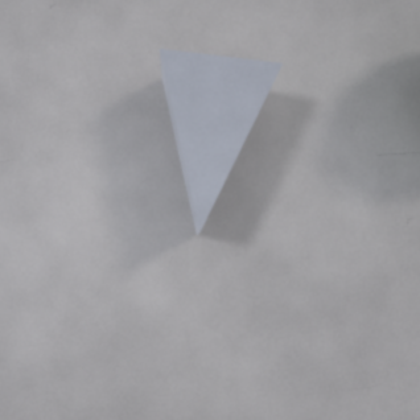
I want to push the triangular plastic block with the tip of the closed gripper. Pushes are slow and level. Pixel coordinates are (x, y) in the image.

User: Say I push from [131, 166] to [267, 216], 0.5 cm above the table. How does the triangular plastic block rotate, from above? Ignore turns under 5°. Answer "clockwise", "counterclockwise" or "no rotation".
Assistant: counterclockwise
